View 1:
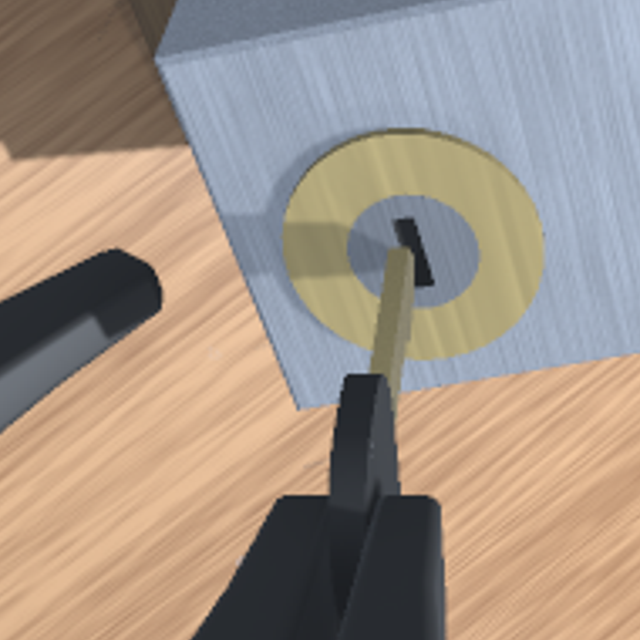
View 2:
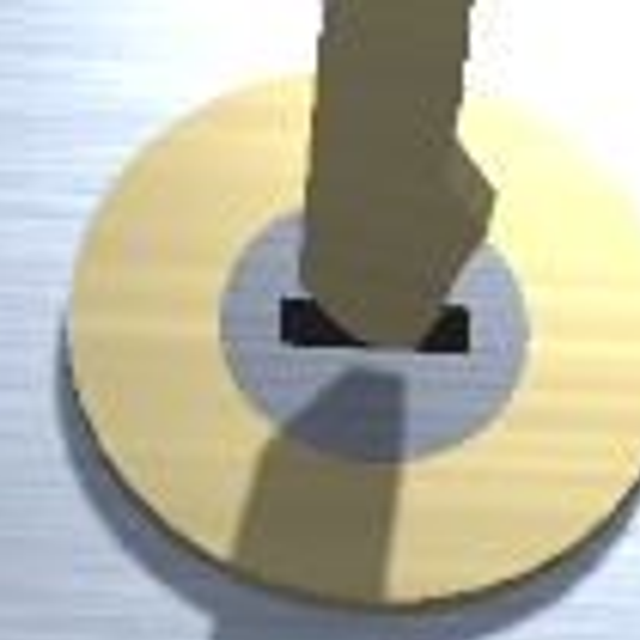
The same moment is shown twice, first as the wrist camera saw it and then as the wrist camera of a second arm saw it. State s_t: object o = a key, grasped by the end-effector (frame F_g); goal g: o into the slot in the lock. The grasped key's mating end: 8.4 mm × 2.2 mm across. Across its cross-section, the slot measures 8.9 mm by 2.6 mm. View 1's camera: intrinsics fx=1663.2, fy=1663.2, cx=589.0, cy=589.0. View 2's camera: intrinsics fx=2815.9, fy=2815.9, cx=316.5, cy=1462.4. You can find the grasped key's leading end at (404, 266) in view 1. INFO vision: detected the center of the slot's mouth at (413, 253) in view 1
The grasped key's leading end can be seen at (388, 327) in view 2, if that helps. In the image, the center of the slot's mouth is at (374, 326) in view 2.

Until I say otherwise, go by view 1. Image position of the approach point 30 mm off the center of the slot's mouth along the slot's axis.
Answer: (389, 422)
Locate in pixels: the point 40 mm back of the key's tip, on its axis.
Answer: (368, 506)
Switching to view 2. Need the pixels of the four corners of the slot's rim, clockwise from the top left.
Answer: (279, 297), (469, 307), (469, 355), (279, 345)
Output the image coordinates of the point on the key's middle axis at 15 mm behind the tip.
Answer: (420, 92)
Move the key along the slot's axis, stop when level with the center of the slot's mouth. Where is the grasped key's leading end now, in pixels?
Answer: (385, 347)
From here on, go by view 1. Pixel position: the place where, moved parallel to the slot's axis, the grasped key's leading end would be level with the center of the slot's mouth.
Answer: (405, 258)
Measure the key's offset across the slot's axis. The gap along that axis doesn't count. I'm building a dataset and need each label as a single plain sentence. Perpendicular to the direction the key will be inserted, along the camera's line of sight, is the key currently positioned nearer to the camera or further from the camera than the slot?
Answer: It is positioned further from the camera.
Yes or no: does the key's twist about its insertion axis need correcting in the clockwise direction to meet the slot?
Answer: No
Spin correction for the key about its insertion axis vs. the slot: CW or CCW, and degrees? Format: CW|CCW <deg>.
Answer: CCW 12
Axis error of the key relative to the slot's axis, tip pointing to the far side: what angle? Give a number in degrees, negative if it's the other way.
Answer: 0
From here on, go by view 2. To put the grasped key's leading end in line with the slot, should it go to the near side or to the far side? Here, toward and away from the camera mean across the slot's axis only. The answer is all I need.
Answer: far side
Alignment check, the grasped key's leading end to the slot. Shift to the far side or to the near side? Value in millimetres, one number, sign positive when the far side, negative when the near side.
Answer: 1.0
